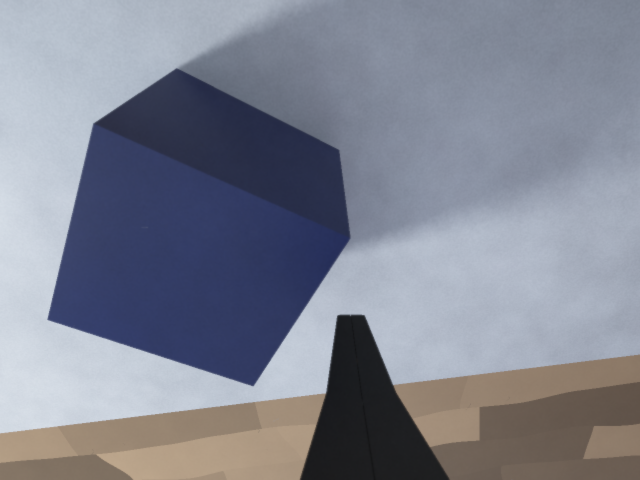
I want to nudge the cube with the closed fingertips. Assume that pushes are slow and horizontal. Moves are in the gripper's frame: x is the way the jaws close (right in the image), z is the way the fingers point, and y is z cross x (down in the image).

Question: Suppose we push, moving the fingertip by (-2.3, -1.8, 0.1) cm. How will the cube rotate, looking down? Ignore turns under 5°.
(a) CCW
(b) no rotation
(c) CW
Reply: a

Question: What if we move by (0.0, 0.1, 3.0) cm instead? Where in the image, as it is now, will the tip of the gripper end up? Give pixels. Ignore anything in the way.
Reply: (344, 261)

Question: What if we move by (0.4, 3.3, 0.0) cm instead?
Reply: (358, 389)

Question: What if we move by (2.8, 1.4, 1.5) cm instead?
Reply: (425, 316)

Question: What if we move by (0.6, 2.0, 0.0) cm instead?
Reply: (364, 364)

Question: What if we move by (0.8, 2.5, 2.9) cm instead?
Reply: (363, 314)
